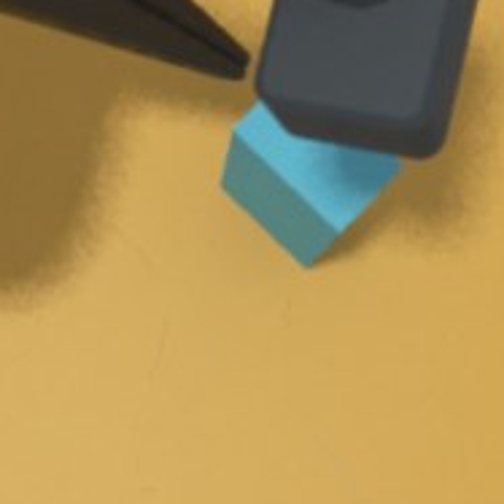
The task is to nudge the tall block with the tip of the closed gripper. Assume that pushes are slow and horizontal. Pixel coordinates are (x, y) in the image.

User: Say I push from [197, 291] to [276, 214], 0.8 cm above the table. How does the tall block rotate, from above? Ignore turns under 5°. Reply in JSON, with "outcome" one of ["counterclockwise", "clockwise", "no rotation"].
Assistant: {"outcome": "no rotation"}
